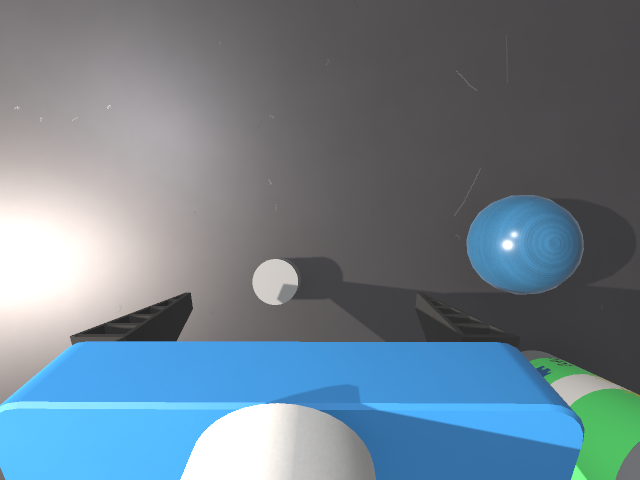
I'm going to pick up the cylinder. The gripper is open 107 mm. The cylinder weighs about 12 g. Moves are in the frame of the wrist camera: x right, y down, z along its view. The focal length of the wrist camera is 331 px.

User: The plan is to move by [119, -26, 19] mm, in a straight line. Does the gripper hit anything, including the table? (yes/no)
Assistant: yes

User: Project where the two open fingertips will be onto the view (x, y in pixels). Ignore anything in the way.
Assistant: [426, 244] and [628, 244]
